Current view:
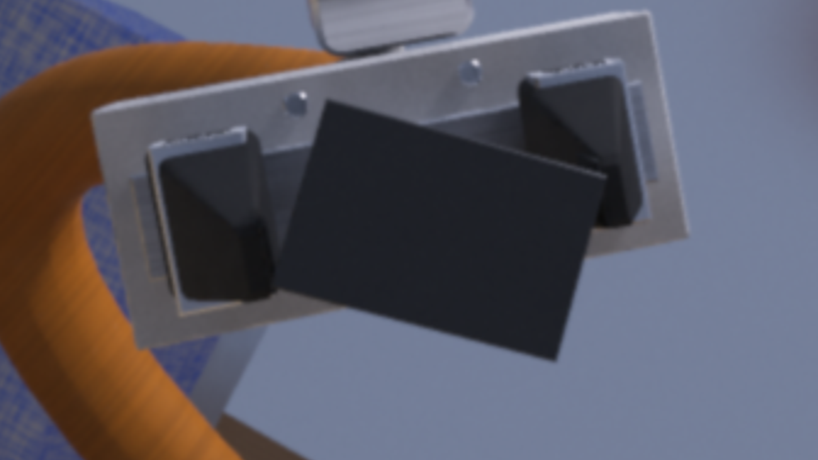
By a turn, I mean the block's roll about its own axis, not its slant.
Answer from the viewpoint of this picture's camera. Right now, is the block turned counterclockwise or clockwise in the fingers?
Clockwise

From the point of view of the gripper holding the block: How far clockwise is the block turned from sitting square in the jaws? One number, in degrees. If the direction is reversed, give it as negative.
-27

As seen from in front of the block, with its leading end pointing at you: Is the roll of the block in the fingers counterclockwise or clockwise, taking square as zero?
Clockwise

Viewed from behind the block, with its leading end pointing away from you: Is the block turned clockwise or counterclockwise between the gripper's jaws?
Counterclockwise
